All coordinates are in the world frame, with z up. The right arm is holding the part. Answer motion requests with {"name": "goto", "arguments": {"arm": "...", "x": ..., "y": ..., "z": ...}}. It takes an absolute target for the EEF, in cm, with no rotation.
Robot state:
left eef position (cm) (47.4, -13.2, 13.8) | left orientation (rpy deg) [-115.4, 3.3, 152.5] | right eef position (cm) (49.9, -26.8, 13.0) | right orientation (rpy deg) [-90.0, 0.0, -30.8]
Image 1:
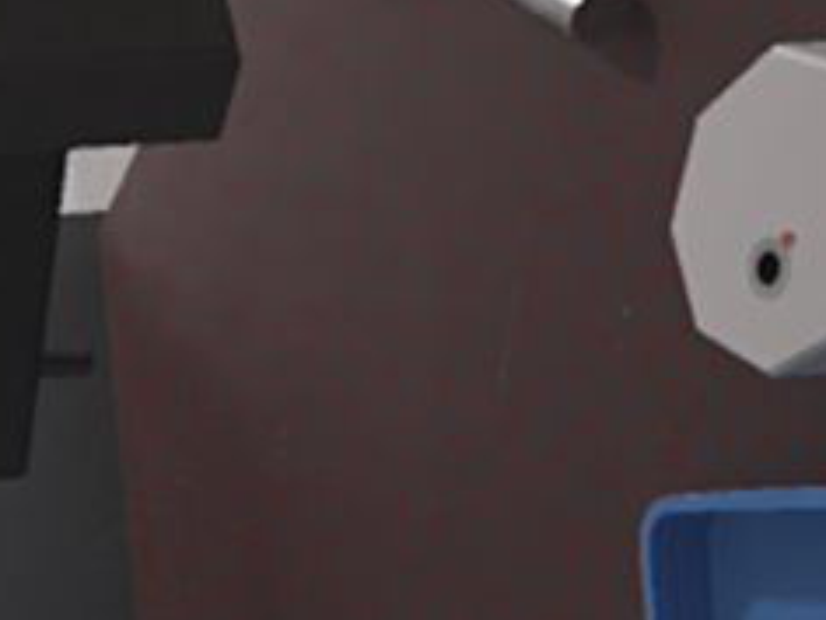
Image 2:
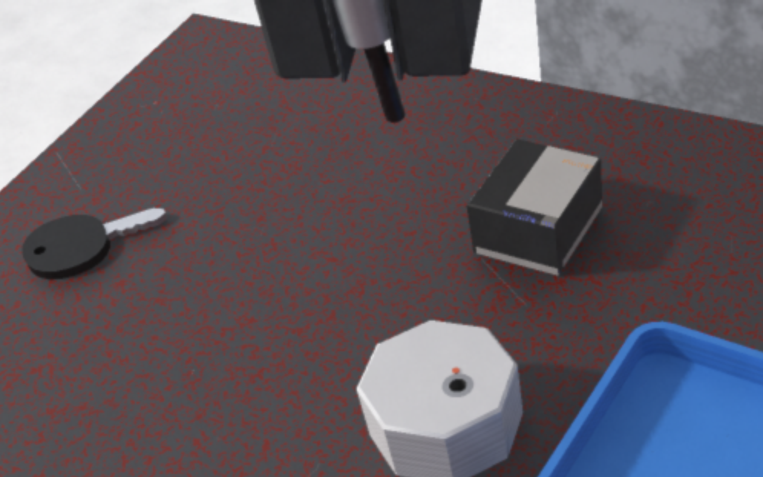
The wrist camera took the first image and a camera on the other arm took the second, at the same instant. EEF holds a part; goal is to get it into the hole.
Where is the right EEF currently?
(49.9, -26.8, 13.0)

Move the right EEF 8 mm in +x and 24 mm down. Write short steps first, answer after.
Now at (49.9, -26.8, 13.0)
Move by (0.8, 0.0, -2.4)
x: 49.9 + 0.8 = 50.7
y: -26.8 + 0.0 = -26.8
z: 13.0 - 2.4 = 10.6
Answer: {"name": "goto", "arguments": {"arm": "right", "x": 50.7, "y": -26.8, "z": 10.6}}

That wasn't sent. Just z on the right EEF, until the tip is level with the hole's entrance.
{"name": "goto", "arguments": {"arm": "right", "x": 49.9, "y": -26.8, "z": 4.0}}
